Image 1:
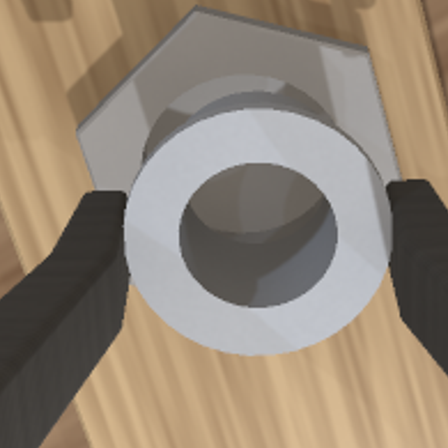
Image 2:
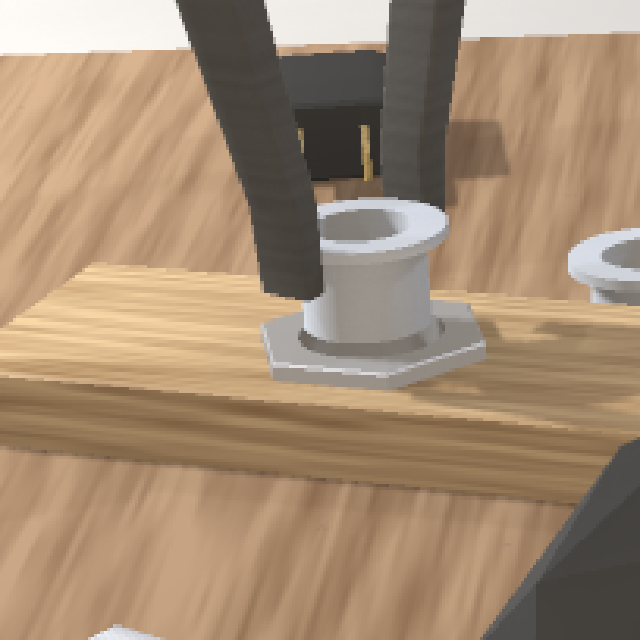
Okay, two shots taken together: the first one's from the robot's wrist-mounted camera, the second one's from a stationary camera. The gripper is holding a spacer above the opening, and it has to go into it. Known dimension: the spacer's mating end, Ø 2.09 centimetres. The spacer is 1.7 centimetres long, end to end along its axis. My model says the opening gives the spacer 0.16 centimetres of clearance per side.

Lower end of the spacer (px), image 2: [368, 321]
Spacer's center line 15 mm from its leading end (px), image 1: [257, 230]
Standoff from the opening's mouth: 2.3 mm

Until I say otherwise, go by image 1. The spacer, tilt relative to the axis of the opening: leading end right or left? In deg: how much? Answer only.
0 degrees
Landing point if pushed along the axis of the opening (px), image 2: [369, 335]
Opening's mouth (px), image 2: [371, 332]
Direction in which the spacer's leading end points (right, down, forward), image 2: [0.08, 0.97, 0.23]

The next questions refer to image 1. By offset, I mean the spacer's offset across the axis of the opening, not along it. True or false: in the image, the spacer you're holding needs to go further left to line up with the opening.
True

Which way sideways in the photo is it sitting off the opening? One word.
right
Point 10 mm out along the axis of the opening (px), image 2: [367, 274]
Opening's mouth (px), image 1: [244, 173]
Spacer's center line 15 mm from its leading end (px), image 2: [361, 235]
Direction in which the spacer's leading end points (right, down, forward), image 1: [0.00, -0.38, 0.92]
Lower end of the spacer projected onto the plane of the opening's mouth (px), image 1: [255, 170]
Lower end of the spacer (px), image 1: [255, 177]
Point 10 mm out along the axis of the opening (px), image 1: [245, 207]
